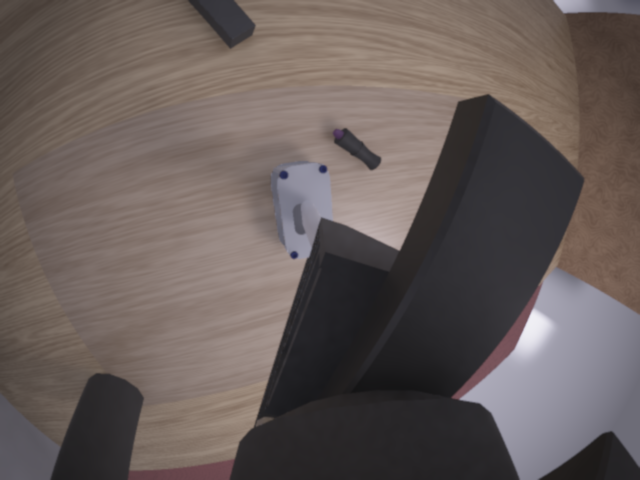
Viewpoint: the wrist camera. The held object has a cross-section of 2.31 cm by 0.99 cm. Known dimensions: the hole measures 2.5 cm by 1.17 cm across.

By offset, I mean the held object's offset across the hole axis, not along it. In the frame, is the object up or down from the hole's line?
It's up from the line in the frame.
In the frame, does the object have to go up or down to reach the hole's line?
It has to go down in the frame.
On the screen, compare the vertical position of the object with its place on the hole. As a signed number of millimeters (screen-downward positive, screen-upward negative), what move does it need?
+3.7 mm
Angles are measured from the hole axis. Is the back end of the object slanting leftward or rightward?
It slants leftward.
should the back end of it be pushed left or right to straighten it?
right
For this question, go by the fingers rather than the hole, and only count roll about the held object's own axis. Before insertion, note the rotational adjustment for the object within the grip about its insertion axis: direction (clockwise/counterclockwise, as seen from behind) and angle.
Clockwise, 23.1°
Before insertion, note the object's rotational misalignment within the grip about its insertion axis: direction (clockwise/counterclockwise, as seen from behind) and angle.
Counterclockwise, 23.1°
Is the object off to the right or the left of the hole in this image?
The right
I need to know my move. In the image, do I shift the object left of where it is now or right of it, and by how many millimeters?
Left of it, 5.2 mm
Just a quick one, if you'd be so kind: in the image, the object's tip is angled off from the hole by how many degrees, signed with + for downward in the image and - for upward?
-3.4°
